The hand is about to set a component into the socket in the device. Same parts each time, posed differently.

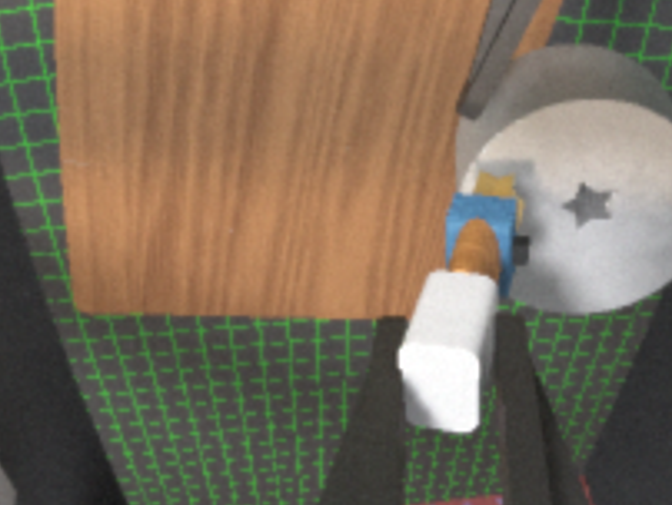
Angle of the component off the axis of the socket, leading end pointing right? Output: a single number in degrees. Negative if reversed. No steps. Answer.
+10

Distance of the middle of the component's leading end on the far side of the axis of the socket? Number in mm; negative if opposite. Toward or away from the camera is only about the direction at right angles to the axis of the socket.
-9.7

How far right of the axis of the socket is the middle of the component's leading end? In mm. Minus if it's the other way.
-18.9

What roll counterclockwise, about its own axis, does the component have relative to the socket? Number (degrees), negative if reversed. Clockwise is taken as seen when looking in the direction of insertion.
+16

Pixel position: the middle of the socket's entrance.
x=589, y=207

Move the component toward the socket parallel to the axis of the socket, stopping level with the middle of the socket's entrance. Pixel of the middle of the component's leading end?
x=496, y=185

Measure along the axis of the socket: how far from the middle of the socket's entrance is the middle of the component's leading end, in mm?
2.4 mm

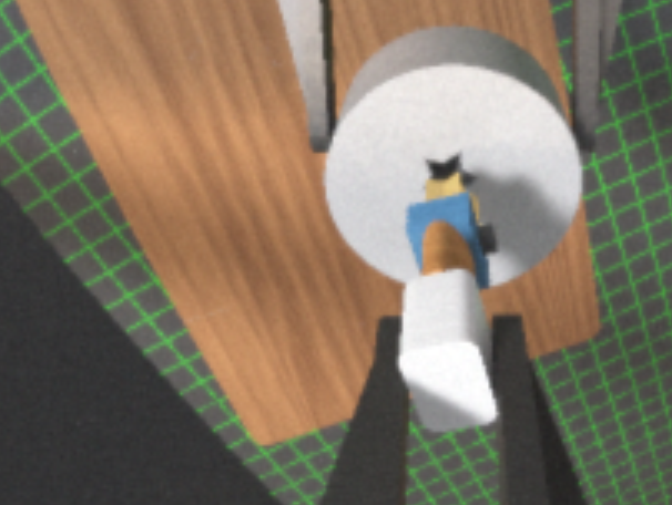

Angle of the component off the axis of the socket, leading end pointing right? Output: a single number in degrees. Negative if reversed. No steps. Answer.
0

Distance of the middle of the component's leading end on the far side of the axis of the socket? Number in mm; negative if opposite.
-0.1

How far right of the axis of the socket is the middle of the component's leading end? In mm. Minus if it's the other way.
0.0

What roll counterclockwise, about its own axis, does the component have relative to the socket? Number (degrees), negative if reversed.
+2

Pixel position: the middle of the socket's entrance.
x=448, y=178

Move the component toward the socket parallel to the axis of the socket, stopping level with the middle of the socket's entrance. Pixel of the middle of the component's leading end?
x=448, y=177

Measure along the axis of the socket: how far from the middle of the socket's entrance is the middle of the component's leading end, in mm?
8.1 mm

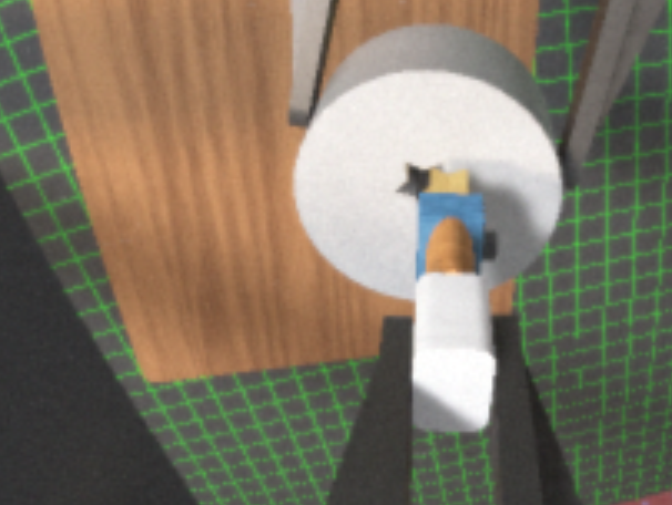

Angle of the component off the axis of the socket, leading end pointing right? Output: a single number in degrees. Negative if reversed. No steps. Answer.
-2

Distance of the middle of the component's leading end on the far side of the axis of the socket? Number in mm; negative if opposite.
-0.3

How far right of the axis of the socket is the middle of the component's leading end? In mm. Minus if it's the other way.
+4.9

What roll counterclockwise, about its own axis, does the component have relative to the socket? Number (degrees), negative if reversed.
-1

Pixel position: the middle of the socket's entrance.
x=424, y=186

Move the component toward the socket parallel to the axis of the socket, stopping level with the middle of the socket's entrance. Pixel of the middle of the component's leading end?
x=447, y=186

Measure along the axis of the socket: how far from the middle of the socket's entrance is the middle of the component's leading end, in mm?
0.4 mm

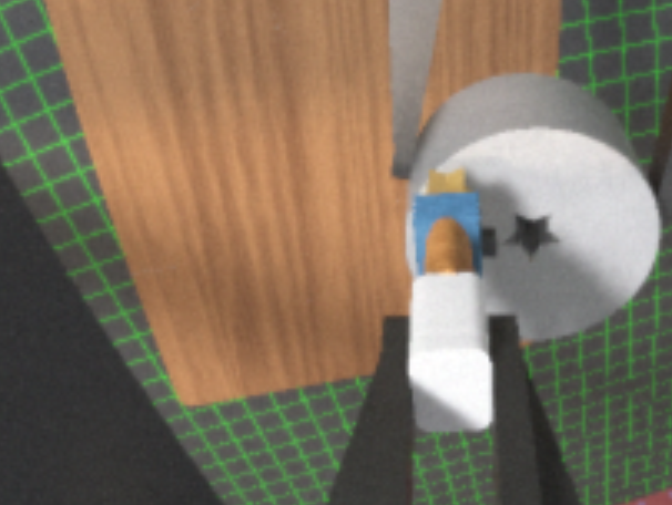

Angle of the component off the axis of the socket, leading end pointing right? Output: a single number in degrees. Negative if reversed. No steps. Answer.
0

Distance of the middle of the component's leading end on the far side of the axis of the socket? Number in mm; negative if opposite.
-14.6

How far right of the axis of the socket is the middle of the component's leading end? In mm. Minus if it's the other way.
-17.3

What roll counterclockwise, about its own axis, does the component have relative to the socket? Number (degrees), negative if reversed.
+2

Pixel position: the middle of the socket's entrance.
x=532, y=235

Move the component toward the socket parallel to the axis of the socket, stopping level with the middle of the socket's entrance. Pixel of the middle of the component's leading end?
x=447, y=187

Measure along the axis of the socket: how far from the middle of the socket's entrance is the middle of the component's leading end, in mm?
0.1 mm

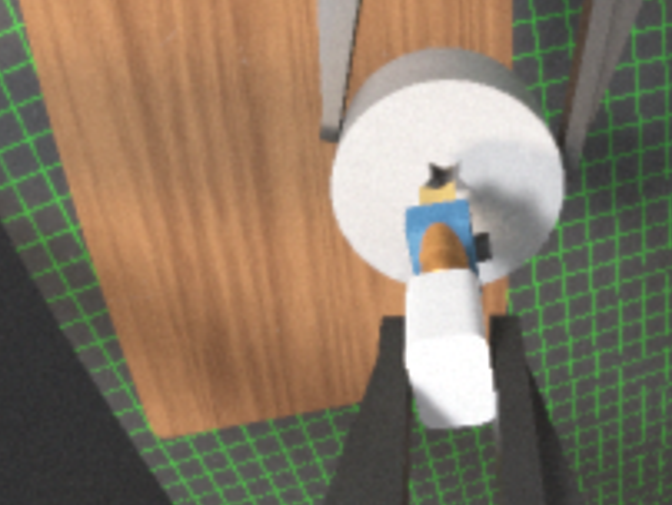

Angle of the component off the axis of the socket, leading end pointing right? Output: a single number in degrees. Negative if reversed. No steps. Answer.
0

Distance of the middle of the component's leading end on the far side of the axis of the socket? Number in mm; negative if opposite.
-6.1

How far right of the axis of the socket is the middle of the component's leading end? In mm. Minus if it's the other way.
-1.6

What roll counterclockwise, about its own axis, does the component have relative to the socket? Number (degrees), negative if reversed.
+7

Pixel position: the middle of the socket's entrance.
x=445, y=182

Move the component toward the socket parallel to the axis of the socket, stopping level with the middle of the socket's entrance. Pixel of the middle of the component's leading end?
x=437, y=160

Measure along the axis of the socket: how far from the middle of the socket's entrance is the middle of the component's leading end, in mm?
23.9 mm

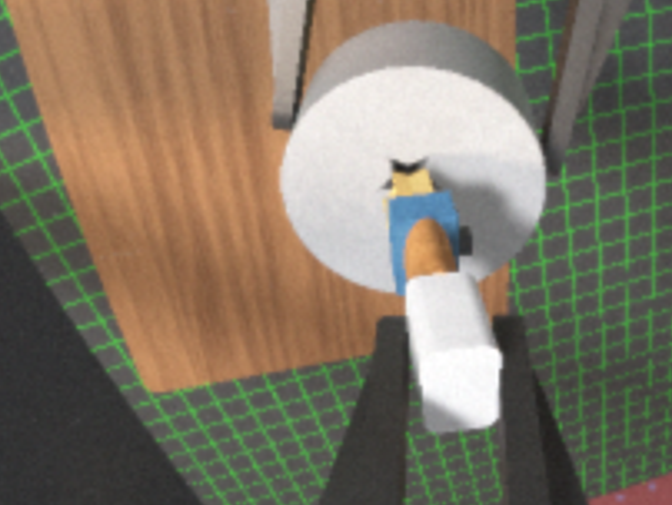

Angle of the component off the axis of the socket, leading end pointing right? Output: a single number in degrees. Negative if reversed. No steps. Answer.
-9

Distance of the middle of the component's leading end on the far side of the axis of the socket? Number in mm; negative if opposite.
0.0

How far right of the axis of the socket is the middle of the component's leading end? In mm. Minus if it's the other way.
0.0

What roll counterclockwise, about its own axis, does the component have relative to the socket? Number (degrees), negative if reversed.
0

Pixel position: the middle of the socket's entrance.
x=410, y=180

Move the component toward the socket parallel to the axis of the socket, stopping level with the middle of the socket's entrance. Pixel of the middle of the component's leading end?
x=410, y=180

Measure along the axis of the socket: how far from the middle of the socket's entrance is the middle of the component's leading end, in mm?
3.5 mm

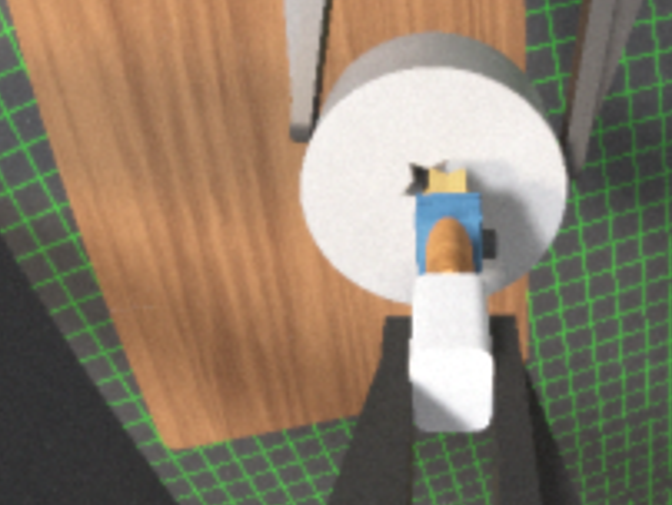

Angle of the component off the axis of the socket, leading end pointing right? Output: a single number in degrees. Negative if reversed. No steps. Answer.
0

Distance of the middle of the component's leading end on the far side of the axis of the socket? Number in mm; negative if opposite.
-0.4

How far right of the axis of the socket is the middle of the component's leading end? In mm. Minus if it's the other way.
+3.6

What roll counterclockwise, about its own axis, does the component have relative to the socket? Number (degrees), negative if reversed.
-2

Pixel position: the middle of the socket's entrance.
x=430, y=185

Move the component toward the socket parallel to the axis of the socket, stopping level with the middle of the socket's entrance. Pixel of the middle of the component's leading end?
x=447, y=183

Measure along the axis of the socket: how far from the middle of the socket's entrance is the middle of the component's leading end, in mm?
1.9 mm

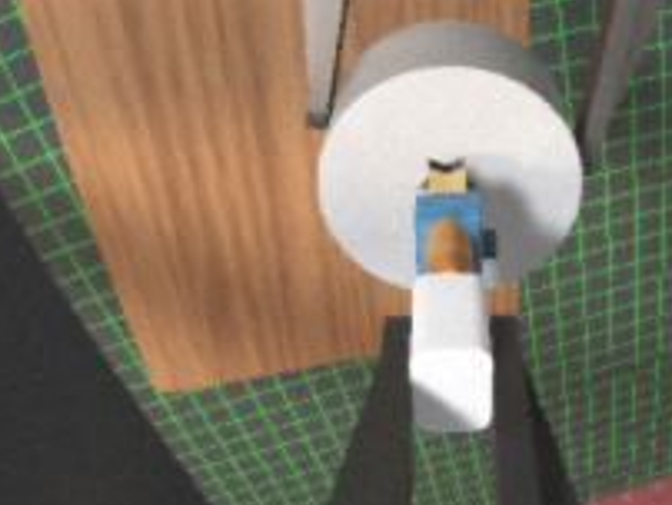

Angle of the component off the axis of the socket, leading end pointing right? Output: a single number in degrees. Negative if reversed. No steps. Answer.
0

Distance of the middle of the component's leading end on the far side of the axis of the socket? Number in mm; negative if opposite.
0.0

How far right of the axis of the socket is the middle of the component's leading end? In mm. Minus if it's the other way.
0.0

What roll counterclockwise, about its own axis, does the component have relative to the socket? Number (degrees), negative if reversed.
0

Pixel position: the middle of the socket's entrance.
x=447, y=180

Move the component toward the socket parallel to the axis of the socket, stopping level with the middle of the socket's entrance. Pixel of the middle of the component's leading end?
x=447, y=180

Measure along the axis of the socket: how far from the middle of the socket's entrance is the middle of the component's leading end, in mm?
2.8 mm
